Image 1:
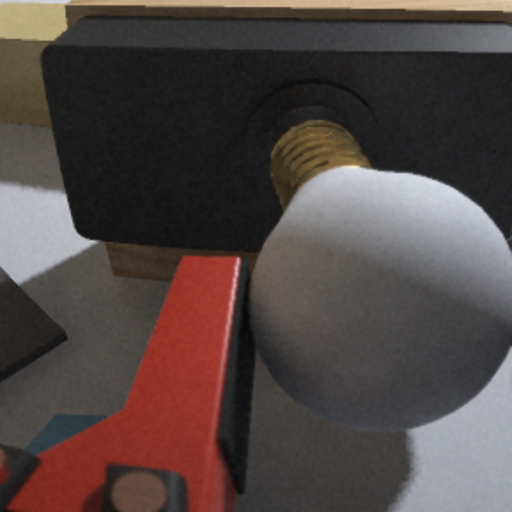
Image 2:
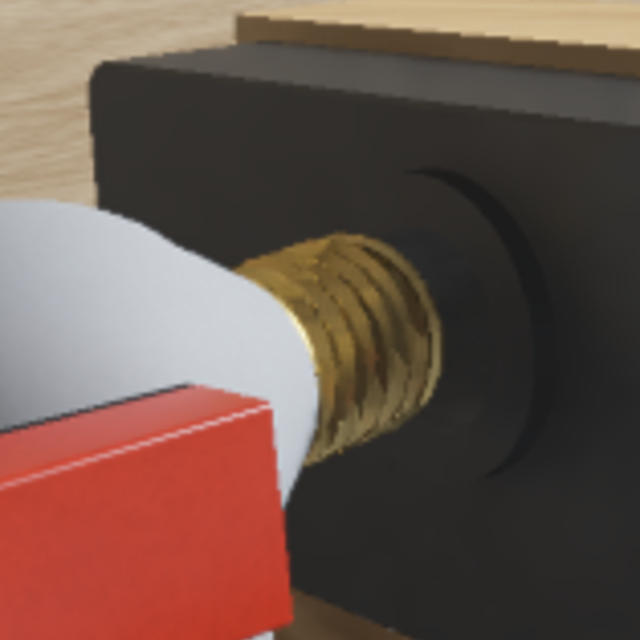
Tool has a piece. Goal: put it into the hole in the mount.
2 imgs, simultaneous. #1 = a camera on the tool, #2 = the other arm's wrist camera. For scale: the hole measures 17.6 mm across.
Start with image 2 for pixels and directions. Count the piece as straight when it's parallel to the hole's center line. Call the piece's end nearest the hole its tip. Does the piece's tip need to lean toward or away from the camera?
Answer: It needs to lean toward the camera.

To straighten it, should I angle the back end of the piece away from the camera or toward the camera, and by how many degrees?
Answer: Away from the camera, 13 degrees

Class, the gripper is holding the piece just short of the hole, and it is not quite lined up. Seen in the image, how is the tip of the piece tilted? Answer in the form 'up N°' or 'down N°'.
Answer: up 5°

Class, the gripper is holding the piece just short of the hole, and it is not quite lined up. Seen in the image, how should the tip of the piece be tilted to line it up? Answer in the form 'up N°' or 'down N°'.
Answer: down 5°

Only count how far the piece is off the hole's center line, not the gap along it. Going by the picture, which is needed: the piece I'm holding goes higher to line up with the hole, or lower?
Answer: lower

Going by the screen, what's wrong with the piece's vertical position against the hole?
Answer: It's high

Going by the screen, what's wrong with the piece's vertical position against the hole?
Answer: It's high
